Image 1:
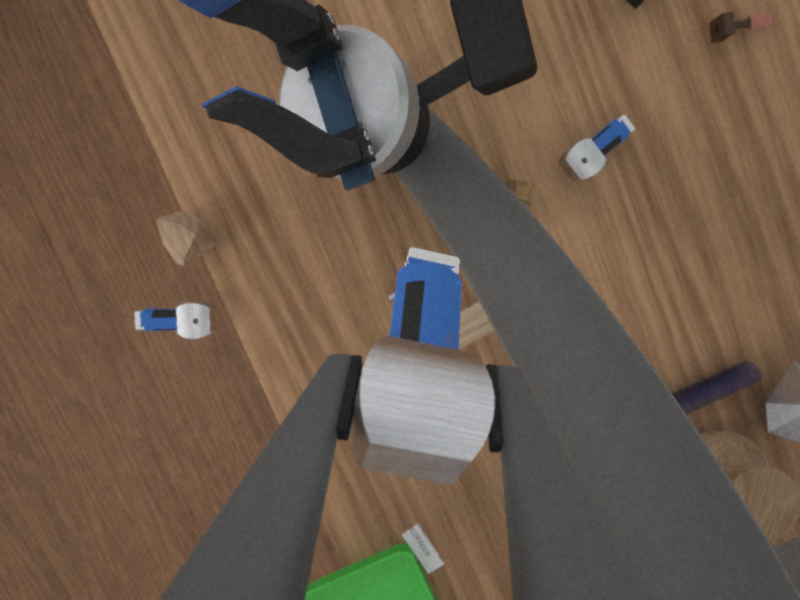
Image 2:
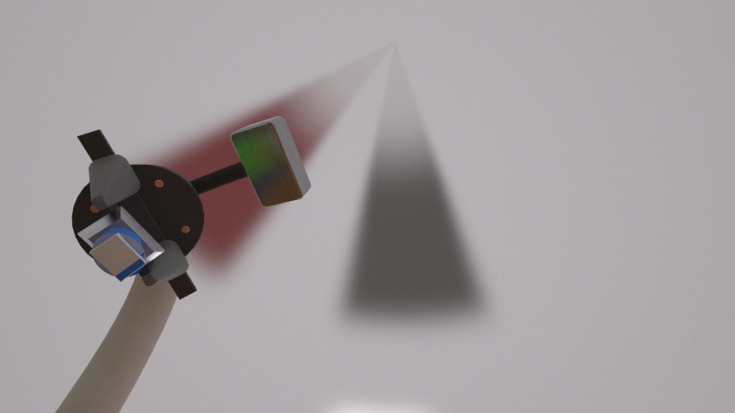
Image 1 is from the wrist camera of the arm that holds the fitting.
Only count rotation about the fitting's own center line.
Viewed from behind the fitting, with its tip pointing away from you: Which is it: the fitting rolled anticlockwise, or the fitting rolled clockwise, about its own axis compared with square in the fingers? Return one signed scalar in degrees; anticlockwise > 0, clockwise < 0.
-11.4

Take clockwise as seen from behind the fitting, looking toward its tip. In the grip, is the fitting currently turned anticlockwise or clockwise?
clockwise

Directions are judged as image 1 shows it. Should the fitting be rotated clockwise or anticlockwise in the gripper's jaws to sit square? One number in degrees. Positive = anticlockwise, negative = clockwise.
+11.4

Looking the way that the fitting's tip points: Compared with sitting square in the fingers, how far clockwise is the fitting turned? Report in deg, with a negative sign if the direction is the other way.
+11.4

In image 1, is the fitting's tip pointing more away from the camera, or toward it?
away
